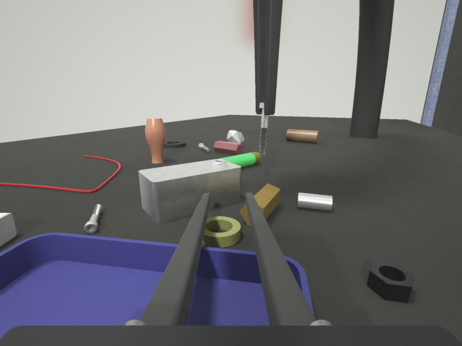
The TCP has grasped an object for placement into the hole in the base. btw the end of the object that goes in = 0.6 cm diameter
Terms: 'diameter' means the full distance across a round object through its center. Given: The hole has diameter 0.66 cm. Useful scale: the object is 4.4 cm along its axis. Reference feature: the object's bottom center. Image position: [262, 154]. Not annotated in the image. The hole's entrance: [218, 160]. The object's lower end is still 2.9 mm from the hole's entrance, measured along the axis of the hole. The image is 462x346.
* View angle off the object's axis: 79°
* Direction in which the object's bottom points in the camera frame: [-0.04, 0.96, 0.27]
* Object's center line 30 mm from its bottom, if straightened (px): [263, 119]
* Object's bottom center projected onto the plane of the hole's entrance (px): [262, 157]
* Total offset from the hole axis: 40.5 mm
